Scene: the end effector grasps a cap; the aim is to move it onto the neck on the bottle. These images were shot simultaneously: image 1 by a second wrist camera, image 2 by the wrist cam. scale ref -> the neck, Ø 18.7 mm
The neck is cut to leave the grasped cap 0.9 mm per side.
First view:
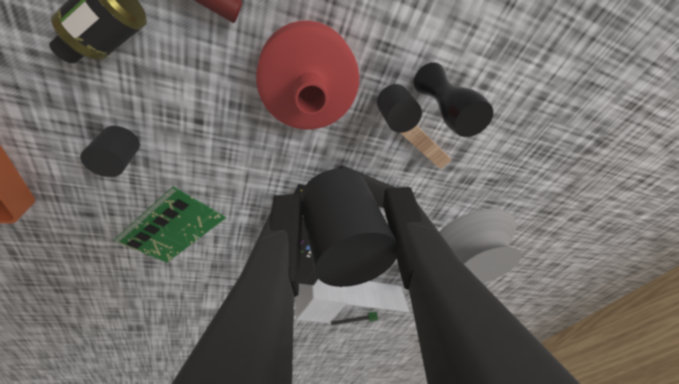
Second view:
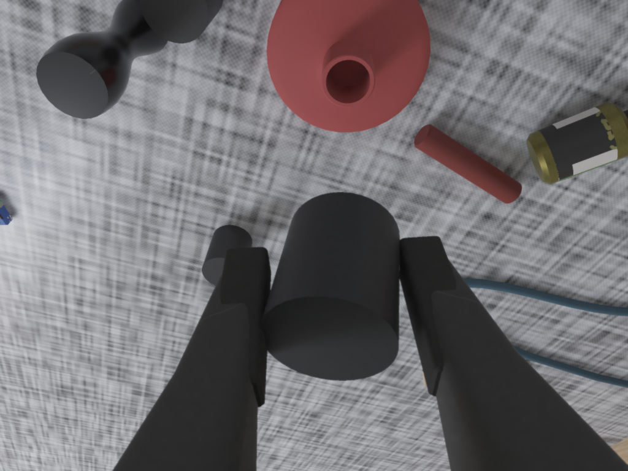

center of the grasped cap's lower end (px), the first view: [334, 195]
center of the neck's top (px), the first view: [311, 99]
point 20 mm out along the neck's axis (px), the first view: [314, 116]
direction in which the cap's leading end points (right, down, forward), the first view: [-0.23, -0.63, 0.74]
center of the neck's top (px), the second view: [348, 82]
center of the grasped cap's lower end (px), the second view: [344, 236]
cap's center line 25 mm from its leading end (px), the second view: [329, 333]
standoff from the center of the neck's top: 79.9 mm
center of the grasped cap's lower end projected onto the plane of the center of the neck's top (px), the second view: [343, 84]
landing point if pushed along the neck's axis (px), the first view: [314, 98]
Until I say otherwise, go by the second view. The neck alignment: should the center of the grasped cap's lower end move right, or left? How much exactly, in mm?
right, 1.5 mm
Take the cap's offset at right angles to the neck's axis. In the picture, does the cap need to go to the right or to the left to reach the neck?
It needs to go to the right.
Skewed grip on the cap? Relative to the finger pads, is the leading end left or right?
right
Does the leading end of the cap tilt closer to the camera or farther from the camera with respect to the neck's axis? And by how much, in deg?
0.0 degrees
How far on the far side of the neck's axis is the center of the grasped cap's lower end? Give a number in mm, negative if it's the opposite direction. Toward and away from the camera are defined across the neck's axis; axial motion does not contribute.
0.6
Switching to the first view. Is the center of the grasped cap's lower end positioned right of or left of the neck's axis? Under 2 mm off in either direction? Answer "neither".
neither
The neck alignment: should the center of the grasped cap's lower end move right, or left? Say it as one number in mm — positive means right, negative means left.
-1.5
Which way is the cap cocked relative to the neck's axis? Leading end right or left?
left
